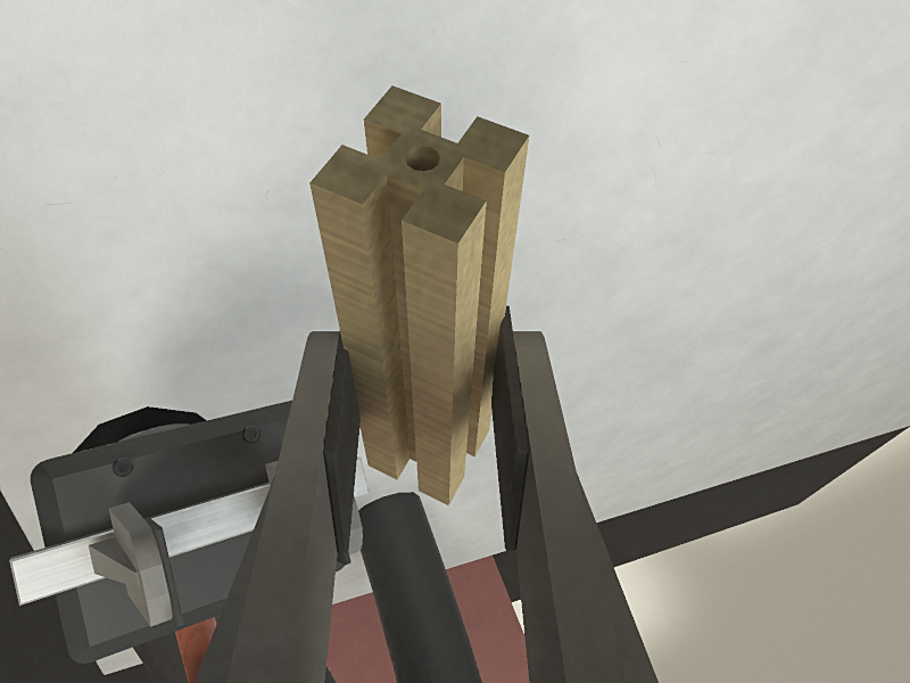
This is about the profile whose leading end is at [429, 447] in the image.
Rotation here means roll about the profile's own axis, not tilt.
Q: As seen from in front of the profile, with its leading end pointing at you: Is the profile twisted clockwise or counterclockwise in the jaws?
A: counterclockwise
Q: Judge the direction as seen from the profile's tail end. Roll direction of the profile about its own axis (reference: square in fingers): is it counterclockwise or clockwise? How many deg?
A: clockwise, 28°
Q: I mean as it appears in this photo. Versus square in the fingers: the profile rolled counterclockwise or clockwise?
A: clockwise
